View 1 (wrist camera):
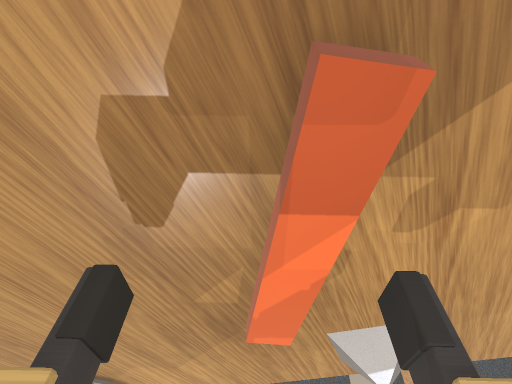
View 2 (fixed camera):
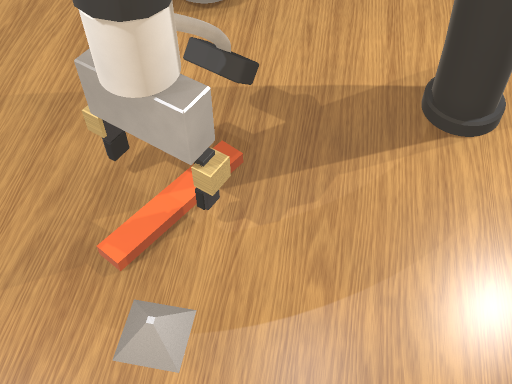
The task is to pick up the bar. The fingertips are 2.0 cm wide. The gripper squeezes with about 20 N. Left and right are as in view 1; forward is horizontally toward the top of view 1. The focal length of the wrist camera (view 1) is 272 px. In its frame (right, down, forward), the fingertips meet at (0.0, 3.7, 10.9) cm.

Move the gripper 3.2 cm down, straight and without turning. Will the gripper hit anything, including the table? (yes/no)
yes

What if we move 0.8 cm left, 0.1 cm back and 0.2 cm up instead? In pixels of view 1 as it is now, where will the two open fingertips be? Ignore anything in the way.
(106, 286) and (364, 291)
